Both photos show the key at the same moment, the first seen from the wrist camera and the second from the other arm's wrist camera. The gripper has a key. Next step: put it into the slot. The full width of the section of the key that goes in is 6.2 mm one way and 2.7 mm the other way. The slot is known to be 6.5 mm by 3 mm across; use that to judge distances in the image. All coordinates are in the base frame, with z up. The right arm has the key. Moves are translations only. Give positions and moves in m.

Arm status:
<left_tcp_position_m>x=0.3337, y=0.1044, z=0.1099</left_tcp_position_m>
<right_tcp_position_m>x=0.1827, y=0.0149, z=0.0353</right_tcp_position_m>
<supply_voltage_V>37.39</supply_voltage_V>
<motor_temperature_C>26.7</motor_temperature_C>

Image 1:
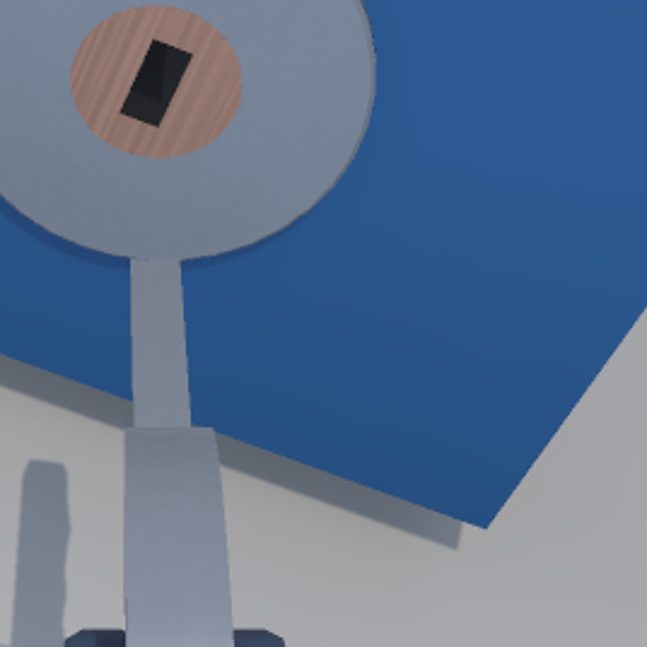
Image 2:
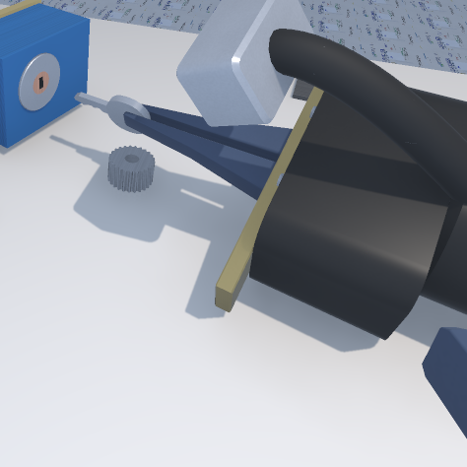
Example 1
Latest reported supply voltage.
37.39 V
